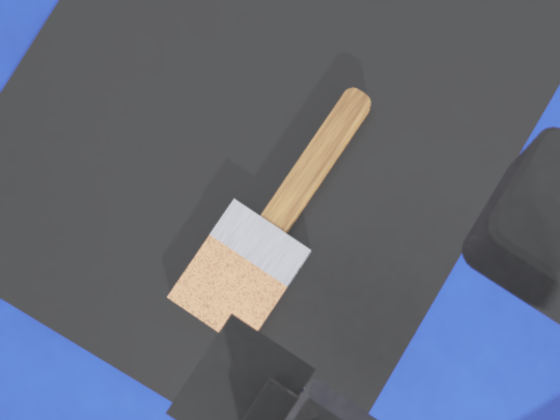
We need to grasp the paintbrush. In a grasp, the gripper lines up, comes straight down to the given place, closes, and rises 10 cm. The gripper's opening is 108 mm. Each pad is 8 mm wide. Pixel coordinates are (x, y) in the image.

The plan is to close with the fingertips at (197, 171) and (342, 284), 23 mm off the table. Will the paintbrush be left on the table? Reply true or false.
true
